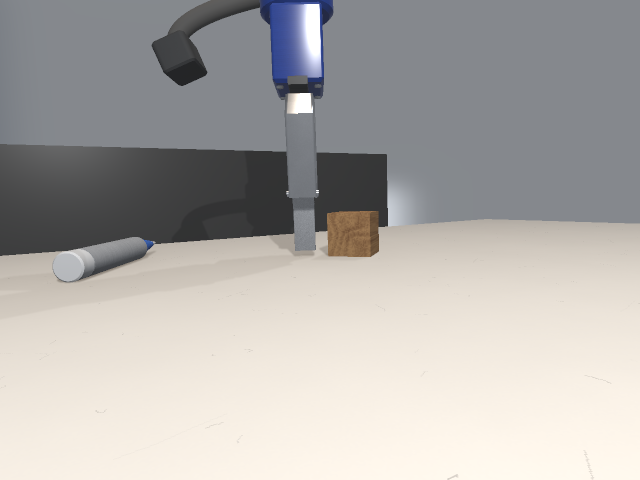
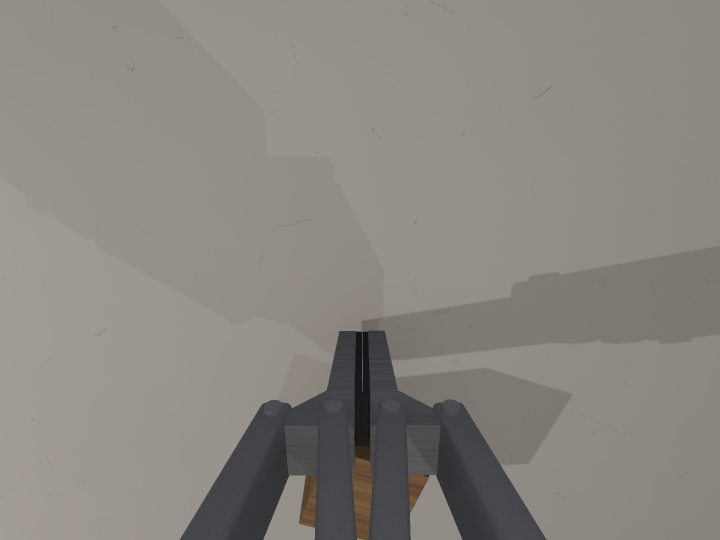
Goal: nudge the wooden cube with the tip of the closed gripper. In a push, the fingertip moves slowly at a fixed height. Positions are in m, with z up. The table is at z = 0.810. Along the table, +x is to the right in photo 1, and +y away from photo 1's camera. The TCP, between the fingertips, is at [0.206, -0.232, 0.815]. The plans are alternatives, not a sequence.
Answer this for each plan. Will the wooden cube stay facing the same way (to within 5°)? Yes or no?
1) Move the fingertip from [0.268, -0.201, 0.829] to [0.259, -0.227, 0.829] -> No
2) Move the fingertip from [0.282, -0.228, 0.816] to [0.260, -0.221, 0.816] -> No
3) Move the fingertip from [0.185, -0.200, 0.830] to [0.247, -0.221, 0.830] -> No
